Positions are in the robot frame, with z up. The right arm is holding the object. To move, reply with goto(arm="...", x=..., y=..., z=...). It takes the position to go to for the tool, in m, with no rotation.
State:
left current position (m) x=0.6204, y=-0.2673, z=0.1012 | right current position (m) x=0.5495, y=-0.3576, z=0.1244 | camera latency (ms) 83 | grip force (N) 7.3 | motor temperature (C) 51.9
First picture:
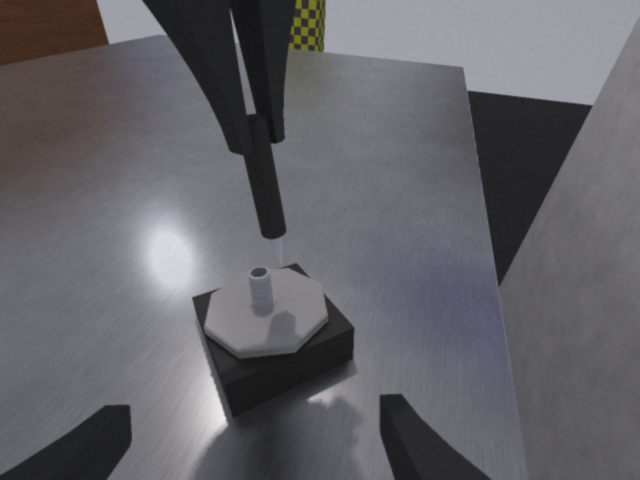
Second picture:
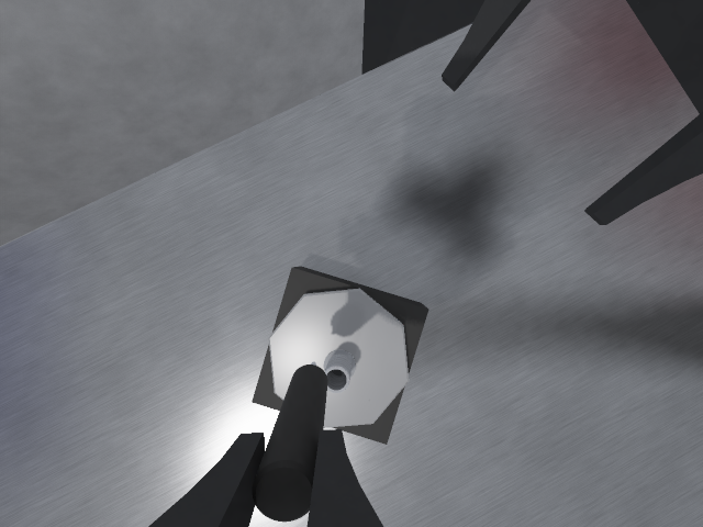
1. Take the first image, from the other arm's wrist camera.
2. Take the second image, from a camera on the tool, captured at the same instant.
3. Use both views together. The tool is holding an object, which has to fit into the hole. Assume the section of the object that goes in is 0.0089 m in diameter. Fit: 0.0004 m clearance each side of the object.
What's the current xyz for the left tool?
x=0.6204, y=-0.2673, z=0.1012

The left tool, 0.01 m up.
goto(arm="left", x=0.6204, y=-0.2673, z=0.1112)
